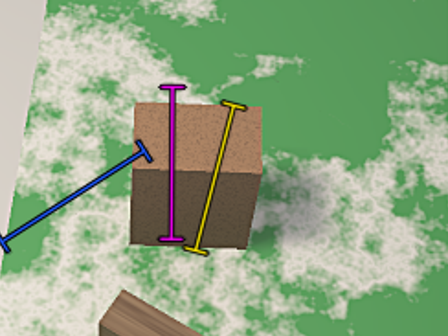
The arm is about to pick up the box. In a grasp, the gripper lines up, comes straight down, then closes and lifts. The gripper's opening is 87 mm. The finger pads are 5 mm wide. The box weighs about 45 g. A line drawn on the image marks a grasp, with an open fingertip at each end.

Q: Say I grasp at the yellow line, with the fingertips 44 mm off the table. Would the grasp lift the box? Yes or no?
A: Yes
